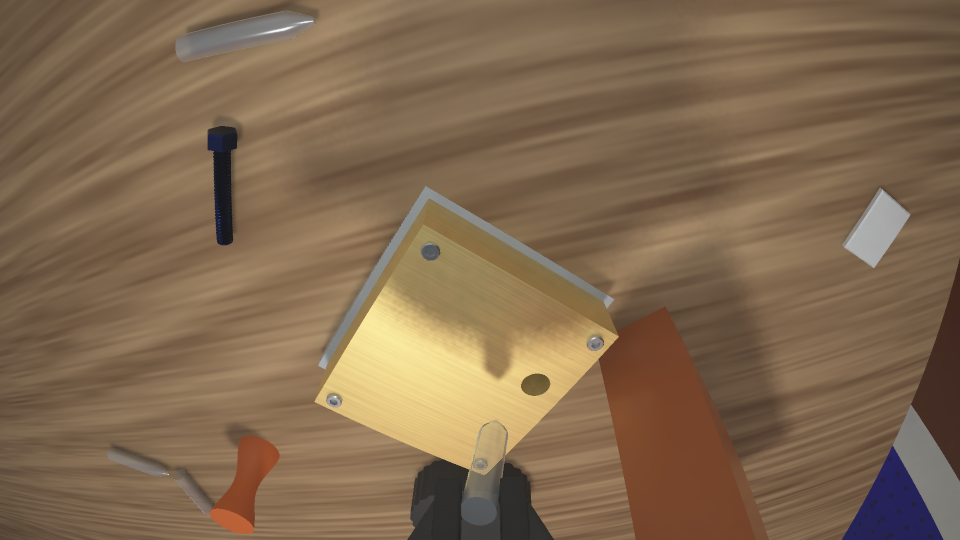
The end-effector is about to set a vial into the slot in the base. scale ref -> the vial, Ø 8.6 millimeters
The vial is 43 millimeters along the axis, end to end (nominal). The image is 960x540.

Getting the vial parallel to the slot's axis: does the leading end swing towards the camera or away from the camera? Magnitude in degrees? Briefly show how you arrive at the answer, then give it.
If it were straight, the vial would be seen about 45° from end-on
It's seen about 29° from end-on
Its back end leans 45 - 29 = 16° towards the camera, so its leading end points away from the camera
=> Towards, 16 degrees

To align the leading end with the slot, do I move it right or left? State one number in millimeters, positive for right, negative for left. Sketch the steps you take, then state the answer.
Leading end at [495, 422], slot at [535, 384]
Gap along the axis ≈ 14.9 mm
Pushed straight in, it lands at [493, 390]
Its miss has a component of 42.4 px left
Scale that way ≈ 3.09 px/mm
Offset = 42.4 / 3.09 = 13.7 mm
=> 13.7

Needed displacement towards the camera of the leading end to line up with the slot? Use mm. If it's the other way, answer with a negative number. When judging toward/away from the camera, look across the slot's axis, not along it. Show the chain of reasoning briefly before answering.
Leading end at [495, 422], slot at [535, 384]
Gap along the axis ≈ 14.9 mm
Pushed straight in, it lands at [493, 390]
Its miss has a component of 0.0 px away from the camera
Scale that way ≈ 2.31 px/mm
Offset = 0.0 / 2.31 = 0.0 mm
=> 0.0
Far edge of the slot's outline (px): [536, 395]
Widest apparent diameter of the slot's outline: 29 px
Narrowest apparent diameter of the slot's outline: 22 px
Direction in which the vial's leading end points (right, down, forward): [0.12, -0.20, 0.97]
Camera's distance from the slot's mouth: 16.6 cm
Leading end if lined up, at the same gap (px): [541, 416]
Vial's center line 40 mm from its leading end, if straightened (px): [503, 533]
